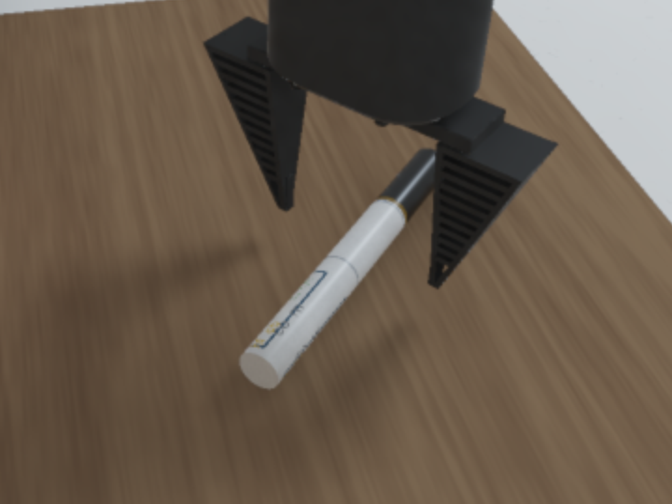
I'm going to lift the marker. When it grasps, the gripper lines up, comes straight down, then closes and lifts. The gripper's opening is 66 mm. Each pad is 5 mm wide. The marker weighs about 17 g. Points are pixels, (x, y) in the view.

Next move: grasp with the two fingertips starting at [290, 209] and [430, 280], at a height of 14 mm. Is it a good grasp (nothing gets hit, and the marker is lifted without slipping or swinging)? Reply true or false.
false
